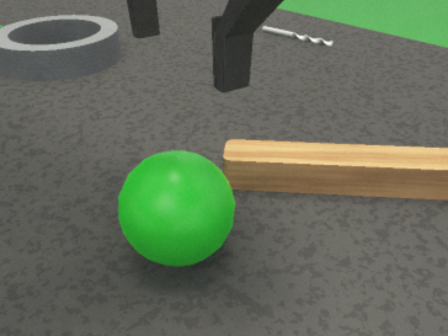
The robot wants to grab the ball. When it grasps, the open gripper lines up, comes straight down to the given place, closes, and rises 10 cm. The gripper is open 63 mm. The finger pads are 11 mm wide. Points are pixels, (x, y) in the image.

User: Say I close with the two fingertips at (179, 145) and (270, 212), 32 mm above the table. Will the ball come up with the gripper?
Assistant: No
